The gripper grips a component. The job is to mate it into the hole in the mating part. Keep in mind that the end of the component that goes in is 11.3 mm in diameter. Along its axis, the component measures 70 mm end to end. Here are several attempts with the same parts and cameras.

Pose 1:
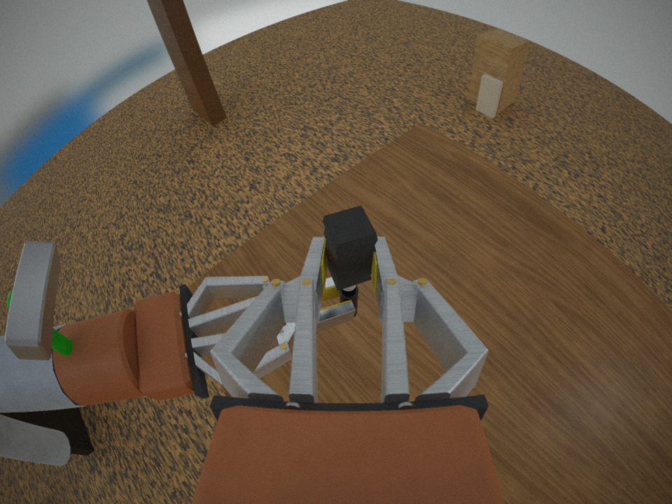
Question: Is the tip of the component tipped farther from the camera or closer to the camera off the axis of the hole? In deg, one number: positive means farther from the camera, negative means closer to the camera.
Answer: 0.0

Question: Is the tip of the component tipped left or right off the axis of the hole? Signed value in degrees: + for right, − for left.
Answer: -1.0
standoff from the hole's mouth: 12 mm

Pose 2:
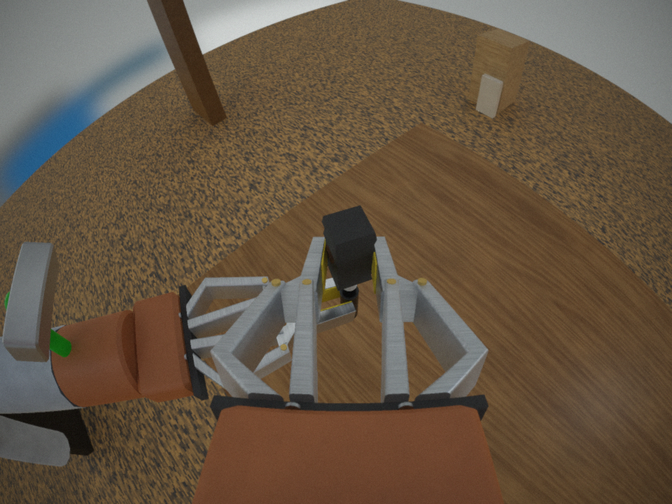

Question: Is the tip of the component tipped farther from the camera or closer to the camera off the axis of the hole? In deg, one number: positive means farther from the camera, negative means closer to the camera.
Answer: 0.0

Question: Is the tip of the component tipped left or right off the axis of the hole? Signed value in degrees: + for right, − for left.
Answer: 0.0
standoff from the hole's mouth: 10 mm

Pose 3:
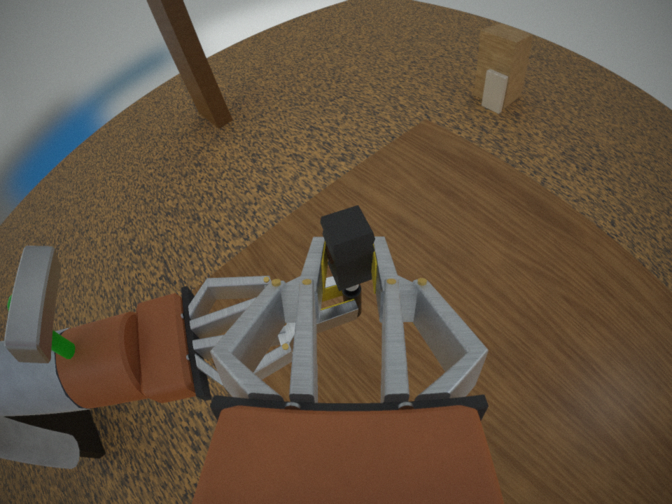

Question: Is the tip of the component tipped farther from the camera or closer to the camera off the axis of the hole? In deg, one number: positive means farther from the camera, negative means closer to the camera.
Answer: 0.0

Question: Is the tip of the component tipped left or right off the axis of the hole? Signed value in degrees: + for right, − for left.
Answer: 0.0
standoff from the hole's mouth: 7 mm

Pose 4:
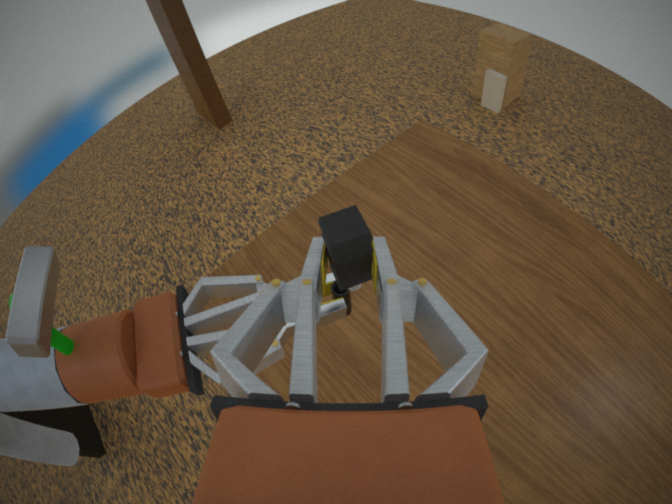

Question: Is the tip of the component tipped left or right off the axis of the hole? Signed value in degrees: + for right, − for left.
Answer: 2.4
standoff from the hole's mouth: 11 mm

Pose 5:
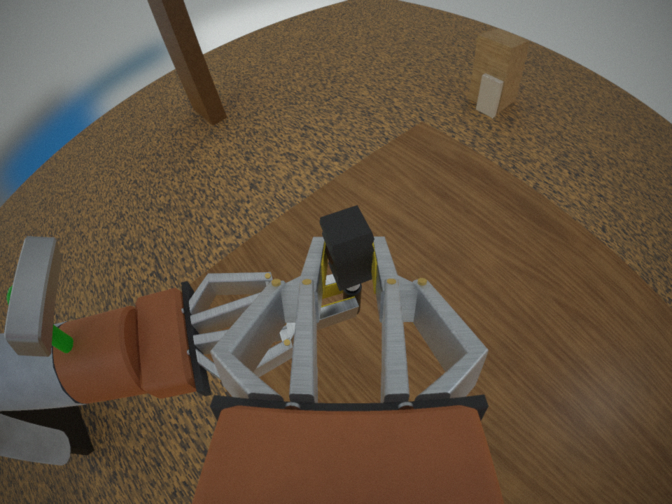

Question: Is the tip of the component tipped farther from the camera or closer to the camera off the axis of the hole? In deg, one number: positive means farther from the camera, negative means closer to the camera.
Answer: 0.4

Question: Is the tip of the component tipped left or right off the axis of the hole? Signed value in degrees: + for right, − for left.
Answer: 3.2
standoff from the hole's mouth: 9 mm

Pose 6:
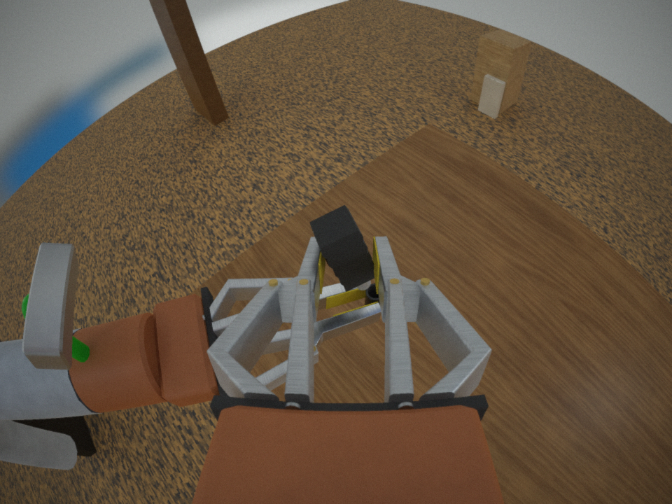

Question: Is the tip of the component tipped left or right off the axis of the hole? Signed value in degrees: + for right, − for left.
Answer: 15.4
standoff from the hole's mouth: 13 mm

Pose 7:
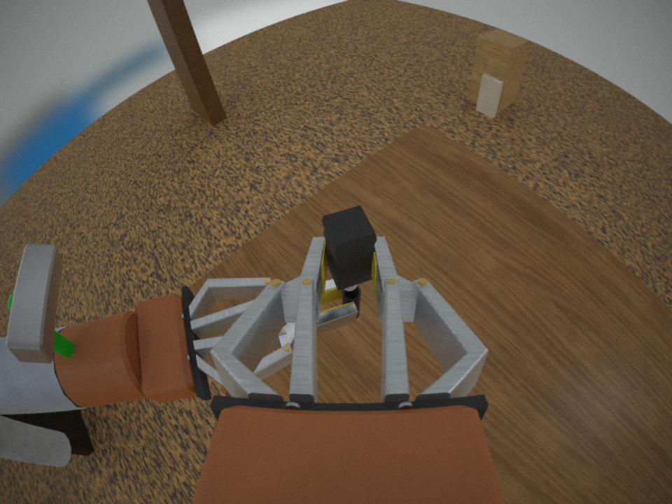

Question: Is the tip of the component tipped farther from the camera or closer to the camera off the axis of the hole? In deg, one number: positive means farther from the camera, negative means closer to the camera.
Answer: 0.0

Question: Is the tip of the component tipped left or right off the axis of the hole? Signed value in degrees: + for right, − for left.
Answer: 0.0
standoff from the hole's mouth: 12 mm

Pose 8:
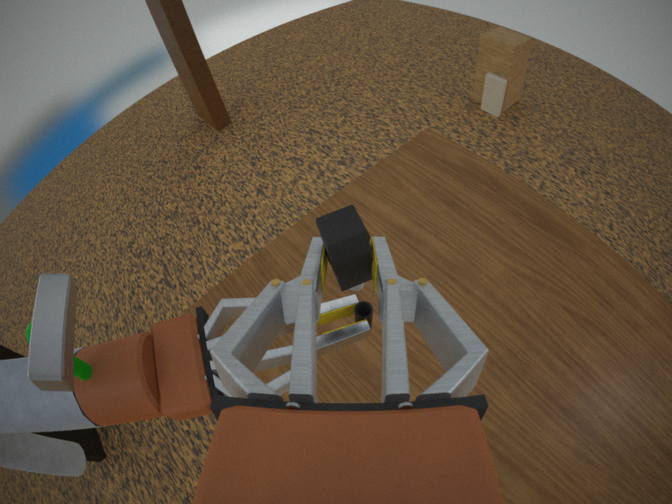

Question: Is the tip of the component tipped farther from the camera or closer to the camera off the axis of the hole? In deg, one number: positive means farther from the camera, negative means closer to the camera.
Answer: -0.3

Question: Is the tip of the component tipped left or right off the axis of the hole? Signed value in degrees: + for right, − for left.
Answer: 5.8
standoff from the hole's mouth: 23 mm
